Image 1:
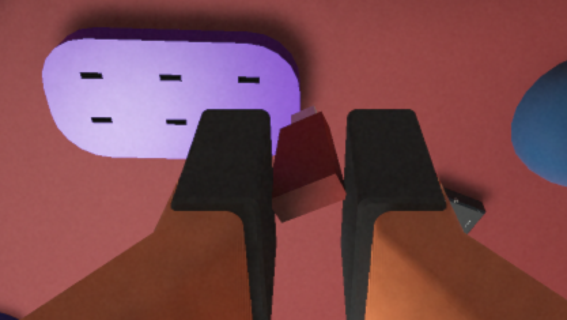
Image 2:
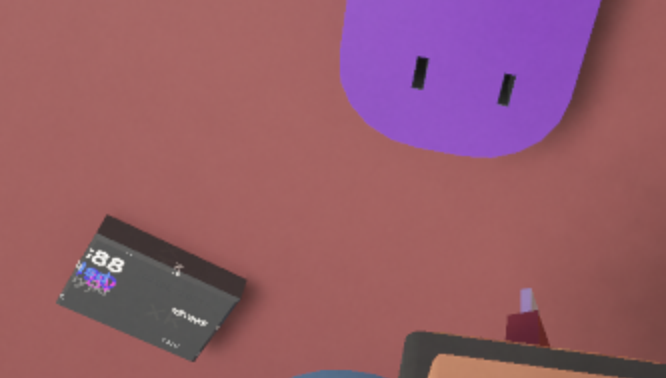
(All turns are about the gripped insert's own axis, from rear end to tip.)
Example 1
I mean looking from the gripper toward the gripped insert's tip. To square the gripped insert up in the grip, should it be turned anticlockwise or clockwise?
Clockwise
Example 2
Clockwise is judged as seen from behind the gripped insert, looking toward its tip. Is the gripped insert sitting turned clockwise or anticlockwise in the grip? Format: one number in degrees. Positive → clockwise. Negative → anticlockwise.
-25
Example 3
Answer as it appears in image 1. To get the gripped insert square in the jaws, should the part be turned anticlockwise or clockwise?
Clockwise
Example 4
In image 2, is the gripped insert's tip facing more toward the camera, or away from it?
Away
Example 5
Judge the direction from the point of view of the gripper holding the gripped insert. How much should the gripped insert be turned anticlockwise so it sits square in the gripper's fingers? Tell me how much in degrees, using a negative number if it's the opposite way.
-25
